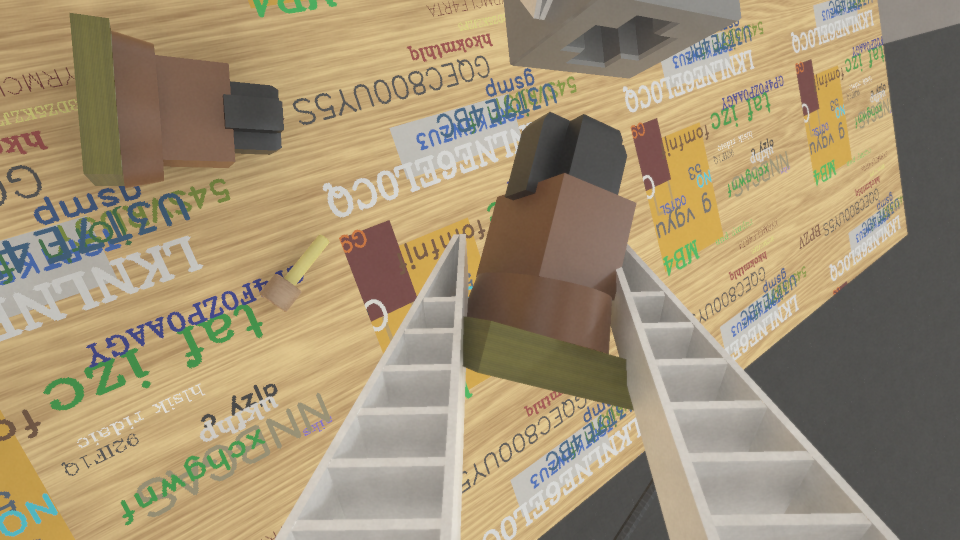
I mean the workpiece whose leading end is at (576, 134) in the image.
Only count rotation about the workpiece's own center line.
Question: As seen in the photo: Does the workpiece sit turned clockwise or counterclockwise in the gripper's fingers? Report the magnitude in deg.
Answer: Clockwise, 25°
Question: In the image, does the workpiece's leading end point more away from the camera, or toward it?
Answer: Away
